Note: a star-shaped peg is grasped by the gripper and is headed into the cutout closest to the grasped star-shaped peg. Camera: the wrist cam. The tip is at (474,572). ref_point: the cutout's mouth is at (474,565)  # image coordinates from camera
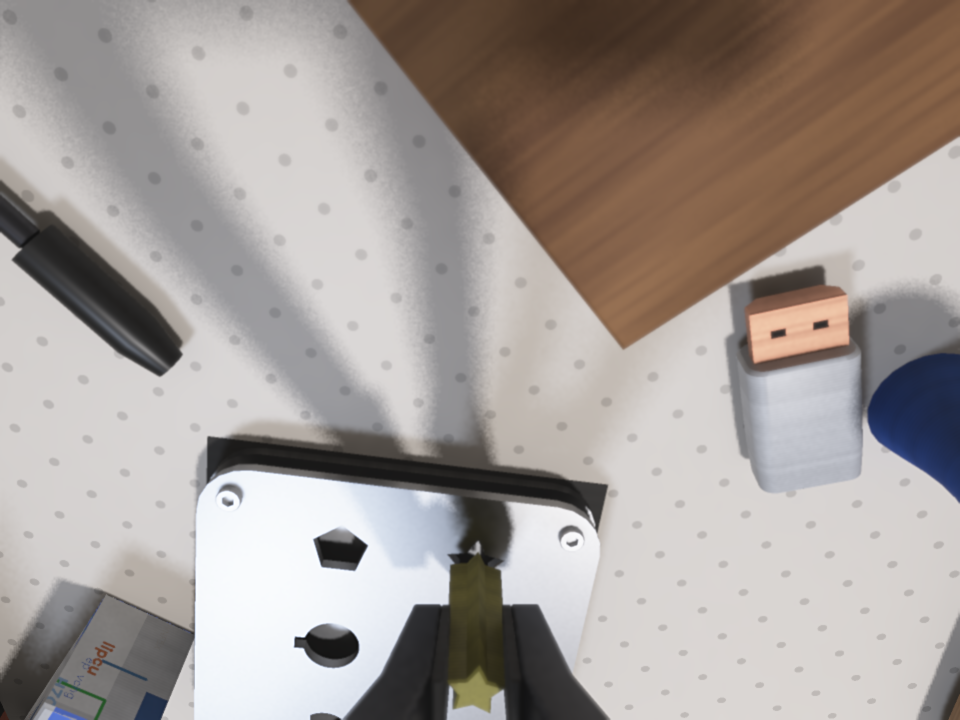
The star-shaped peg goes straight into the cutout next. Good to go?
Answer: Yes. It's lined up and straight, so push it straight in.
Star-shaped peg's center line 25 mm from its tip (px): (475,681)
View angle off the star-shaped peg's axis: 36°
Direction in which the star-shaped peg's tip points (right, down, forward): [-0.01, -0.36, 0.93]
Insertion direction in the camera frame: [0.00, -0.36, 0.93]
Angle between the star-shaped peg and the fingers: 21°
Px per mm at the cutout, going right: 5.7
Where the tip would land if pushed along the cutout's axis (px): (474,565)
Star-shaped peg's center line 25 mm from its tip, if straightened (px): (474,680)
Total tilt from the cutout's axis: 0°
